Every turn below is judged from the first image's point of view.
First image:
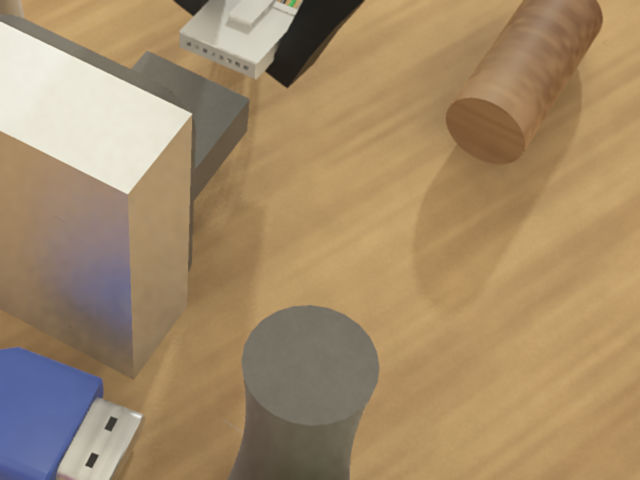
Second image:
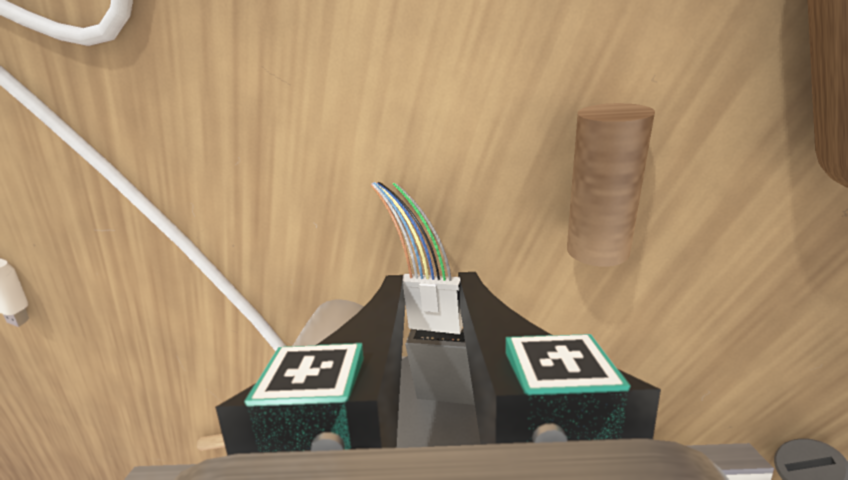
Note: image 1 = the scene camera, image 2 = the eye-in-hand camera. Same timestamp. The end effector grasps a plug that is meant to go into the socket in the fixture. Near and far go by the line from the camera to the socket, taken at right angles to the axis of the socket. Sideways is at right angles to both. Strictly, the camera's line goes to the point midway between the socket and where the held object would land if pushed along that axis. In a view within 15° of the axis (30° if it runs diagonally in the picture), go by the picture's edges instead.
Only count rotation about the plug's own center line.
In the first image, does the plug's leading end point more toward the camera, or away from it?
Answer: Toward

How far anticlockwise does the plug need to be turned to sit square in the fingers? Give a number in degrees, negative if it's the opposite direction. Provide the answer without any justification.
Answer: -18
